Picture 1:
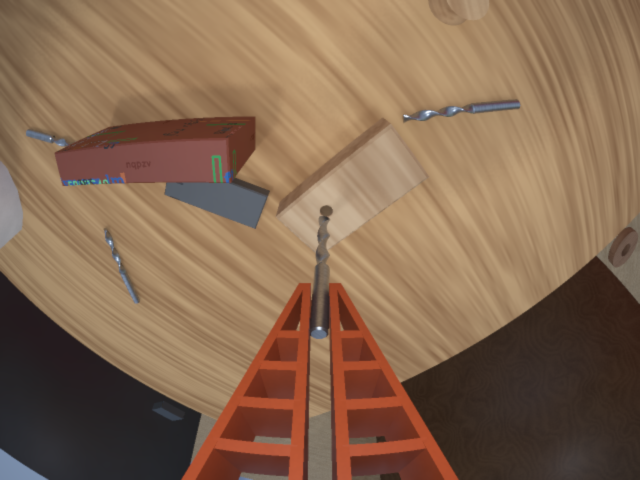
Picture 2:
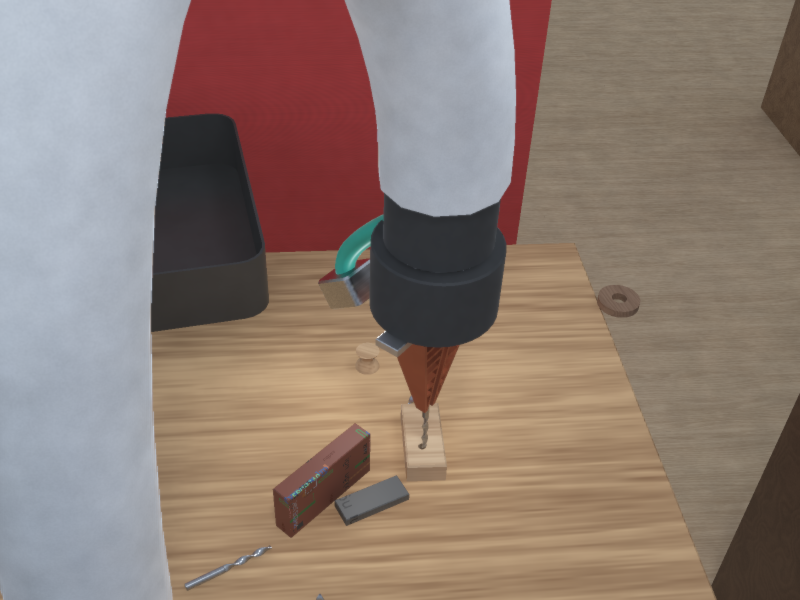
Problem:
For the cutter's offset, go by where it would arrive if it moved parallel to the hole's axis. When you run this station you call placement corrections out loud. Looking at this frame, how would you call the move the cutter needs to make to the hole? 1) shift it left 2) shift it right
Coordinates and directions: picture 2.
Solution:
1
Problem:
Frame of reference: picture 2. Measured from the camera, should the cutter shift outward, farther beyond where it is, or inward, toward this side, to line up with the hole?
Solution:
Outward
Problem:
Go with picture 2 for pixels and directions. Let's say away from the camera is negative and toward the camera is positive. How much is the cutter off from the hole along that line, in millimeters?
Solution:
+2 mm
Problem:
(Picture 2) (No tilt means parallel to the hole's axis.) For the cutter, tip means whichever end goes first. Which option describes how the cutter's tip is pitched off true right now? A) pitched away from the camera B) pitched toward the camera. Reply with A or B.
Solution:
A
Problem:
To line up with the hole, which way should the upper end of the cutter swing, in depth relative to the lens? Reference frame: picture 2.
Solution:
Away from the lens
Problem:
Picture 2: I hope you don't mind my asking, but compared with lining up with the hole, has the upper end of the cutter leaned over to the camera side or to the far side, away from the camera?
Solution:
Camera side
